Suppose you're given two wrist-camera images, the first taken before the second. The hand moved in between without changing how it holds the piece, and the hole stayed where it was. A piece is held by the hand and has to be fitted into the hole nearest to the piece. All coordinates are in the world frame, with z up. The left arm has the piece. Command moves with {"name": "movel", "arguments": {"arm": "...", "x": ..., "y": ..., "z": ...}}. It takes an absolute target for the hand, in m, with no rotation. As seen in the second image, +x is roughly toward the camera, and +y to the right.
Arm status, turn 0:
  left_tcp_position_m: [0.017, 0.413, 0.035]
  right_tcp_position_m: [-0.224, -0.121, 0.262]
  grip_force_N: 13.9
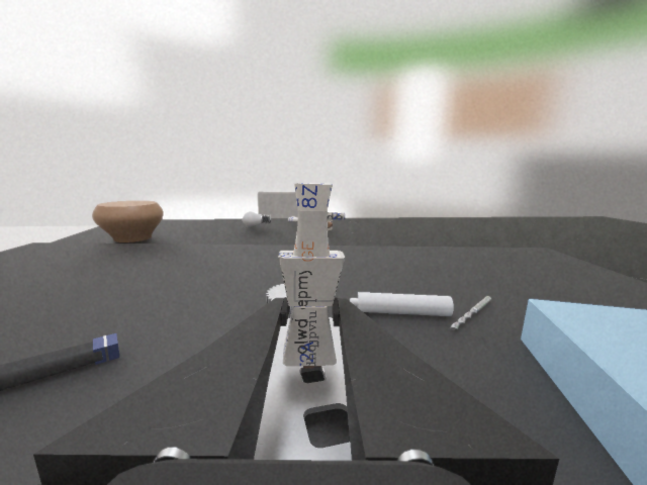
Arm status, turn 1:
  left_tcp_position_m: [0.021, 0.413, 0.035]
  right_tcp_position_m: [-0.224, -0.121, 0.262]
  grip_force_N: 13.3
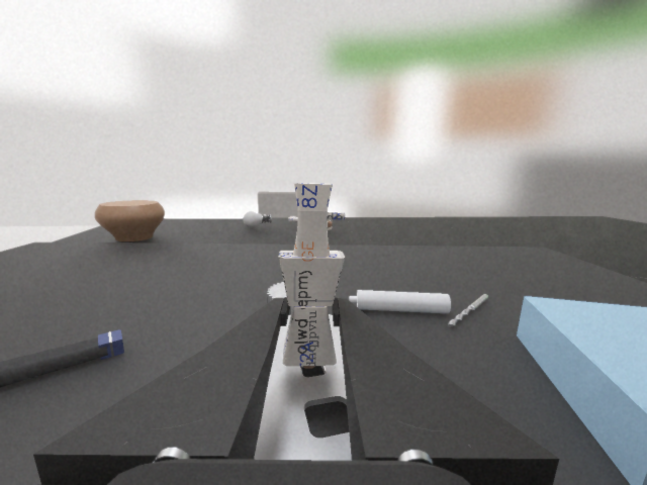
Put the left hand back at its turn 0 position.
{"name": "movel", "arguments": {"arm": "left", "x": 0.017, "y": 0.413, "z": 0.035}}
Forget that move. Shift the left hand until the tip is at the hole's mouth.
{"name": "movel", "arguments": {"arm": "left", "x": 0.021, "y": 0.415, "z": 0.033}}
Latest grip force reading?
13.3 N
